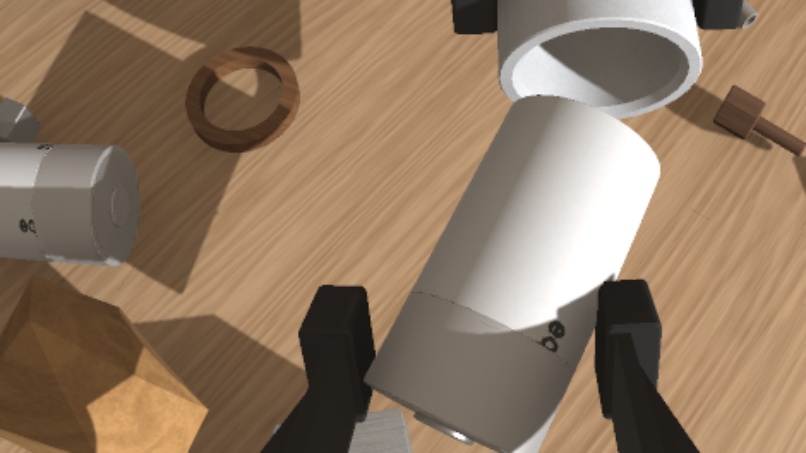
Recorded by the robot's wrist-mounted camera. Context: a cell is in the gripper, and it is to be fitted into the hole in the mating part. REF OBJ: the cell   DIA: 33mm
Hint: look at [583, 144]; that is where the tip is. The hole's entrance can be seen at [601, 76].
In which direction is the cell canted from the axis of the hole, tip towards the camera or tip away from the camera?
away

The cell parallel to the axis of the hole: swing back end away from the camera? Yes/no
yes

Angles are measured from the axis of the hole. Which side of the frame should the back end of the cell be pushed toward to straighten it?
Right

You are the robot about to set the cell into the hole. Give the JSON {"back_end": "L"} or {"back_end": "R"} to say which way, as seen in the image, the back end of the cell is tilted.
{"back_end": "L"}
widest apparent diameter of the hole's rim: 161 px
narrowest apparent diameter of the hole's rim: 80 px
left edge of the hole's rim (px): [520, 83]
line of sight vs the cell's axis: 64°
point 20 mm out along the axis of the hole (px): [608, 165]
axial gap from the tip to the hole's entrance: 14.8 mm
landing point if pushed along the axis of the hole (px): [579, 80]
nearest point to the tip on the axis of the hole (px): [606, 141]
